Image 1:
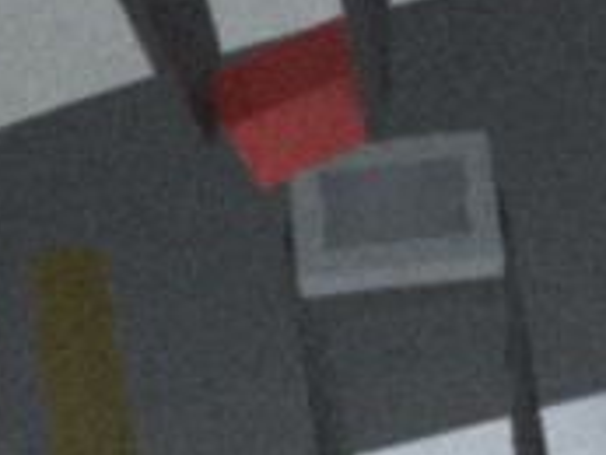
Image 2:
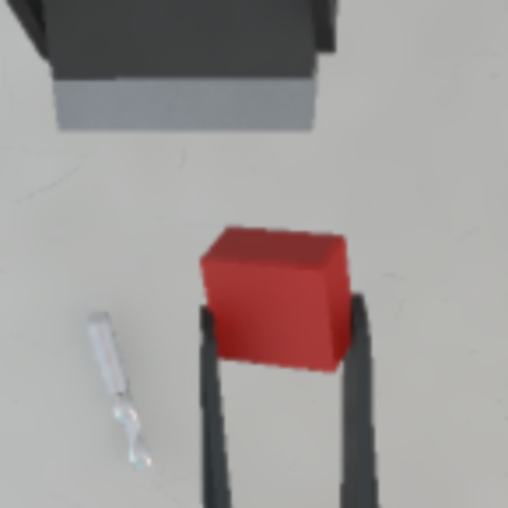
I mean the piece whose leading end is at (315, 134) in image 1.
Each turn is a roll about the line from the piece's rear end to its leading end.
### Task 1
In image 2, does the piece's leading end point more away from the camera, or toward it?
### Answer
toward
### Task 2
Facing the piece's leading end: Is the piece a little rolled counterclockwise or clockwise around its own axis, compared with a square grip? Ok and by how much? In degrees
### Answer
clockwise, 26°
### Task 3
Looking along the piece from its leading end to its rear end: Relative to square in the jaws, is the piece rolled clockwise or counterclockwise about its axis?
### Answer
clockwise
